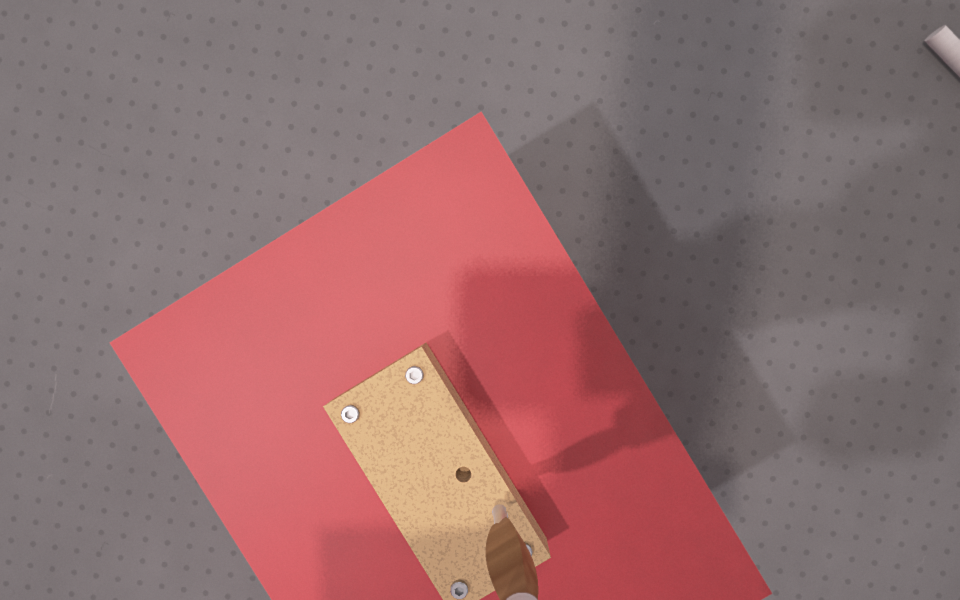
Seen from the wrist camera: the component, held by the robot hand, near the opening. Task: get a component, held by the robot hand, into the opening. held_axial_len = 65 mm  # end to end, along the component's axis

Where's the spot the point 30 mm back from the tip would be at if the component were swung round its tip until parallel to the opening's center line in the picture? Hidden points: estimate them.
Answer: (502, 576)

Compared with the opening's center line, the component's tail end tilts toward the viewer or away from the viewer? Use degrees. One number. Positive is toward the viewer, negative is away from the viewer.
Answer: -2

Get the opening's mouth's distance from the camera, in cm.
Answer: 14.7 cm

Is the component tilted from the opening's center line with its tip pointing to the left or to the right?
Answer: left

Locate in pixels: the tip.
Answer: (499, 510)

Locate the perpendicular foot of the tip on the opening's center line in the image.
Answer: (462, 481)

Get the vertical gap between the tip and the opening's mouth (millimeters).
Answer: 5.1 mm

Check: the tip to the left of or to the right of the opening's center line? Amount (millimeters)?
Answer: right, 9.8 mm

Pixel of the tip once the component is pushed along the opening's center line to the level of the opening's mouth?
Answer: (498, 502)

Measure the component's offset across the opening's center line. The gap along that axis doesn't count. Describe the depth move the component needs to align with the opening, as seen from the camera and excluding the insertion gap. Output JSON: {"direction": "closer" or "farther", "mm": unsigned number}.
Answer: {"direction": "closer", "mm": 7.4}

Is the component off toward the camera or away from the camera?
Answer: away from the camera

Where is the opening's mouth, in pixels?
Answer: (463, 474)
